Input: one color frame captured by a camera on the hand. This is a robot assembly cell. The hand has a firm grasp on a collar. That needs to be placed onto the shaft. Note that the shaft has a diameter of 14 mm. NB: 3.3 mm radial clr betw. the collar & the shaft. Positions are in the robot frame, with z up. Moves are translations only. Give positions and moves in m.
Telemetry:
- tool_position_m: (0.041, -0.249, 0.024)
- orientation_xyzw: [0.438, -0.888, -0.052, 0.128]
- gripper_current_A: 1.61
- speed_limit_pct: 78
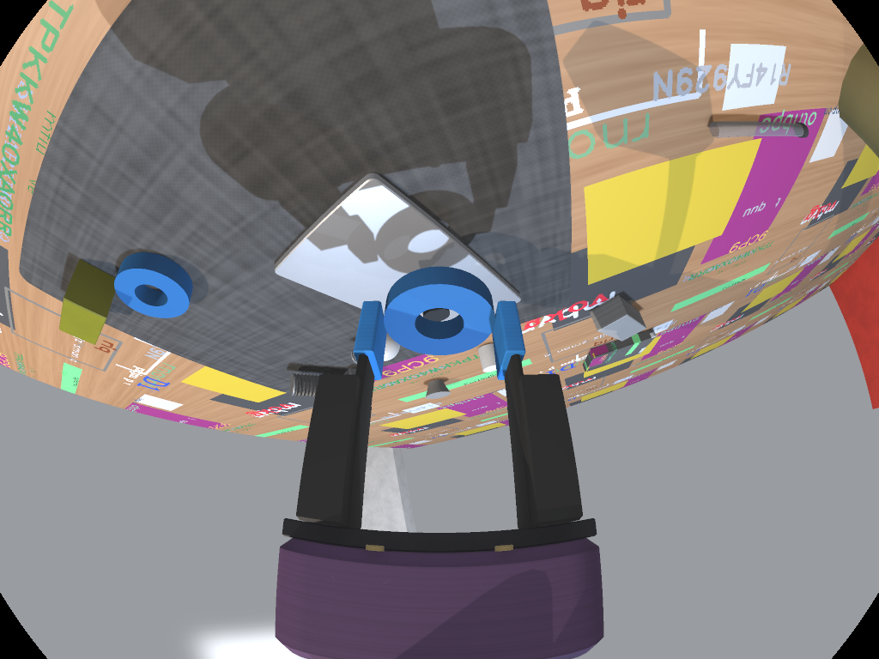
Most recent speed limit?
78%
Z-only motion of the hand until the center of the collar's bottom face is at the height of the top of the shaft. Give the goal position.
(0.041, -0.249, 0.015)
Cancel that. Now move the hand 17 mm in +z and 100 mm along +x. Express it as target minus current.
(0.100, 0.000, 0.017)
